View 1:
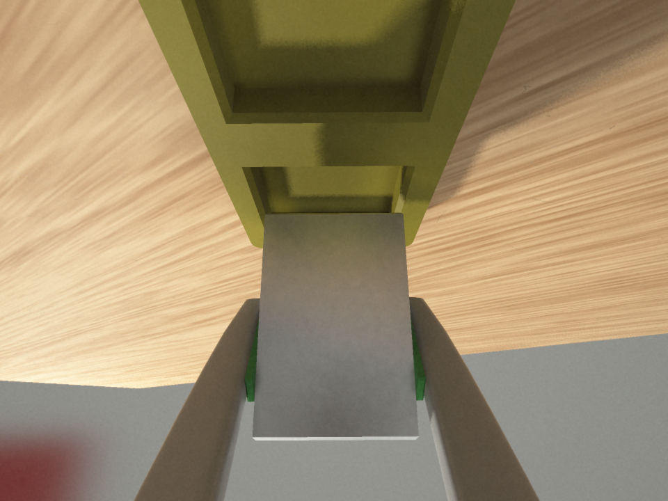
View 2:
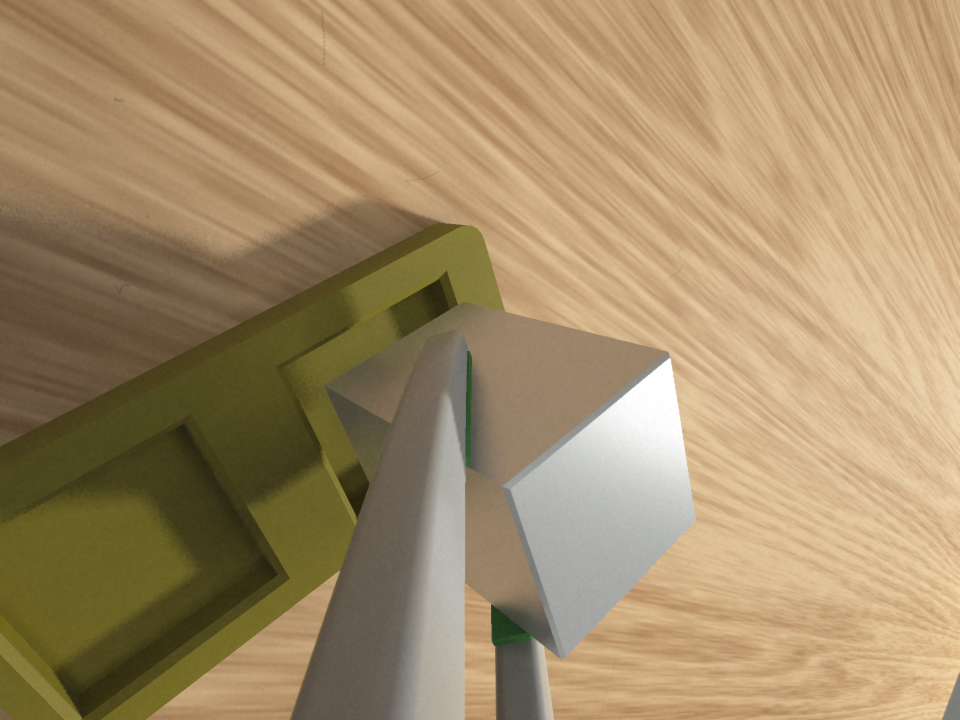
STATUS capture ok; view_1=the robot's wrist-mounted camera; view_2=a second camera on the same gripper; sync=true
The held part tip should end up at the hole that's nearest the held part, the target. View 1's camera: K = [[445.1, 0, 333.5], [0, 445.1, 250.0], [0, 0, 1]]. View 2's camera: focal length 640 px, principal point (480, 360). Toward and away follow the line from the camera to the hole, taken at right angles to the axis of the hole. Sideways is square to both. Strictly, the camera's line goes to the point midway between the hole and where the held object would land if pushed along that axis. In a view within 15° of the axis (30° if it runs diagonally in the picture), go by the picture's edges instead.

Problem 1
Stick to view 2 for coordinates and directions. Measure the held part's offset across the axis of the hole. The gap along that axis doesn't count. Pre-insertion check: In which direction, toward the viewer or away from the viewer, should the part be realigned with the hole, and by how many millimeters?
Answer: Away from the viewer, 2.0 mm

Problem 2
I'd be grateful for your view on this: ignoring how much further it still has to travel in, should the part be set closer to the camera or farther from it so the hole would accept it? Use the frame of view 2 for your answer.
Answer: farther

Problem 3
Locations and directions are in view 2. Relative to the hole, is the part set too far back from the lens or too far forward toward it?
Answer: Too far forward toward the lens, 2.0 mm.
